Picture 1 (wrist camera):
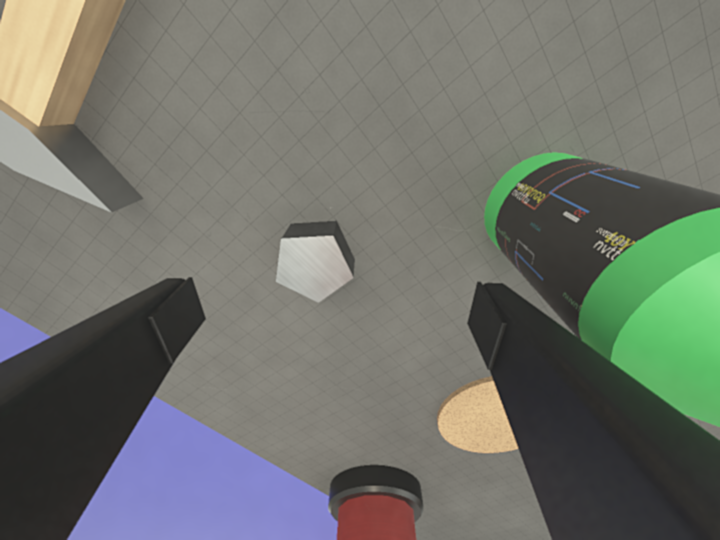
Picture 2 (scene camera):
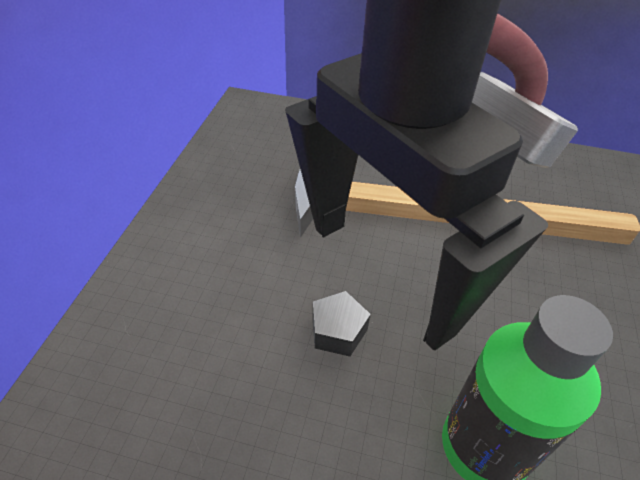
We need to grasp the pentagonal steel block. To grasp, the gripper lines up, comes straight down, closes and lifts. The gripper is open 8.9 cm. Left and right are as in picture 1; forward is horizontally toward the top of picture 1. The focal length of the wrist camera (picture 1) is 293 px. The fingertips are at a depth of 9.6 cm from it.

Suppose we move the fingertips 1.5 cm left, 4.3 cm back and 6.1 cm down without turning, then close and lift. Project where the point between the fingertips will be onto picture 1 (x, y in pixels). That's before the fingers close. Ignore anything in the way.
(323, 298)

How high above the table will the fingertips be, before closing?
0.4 cm

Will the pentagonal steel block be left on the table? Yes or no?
Yes
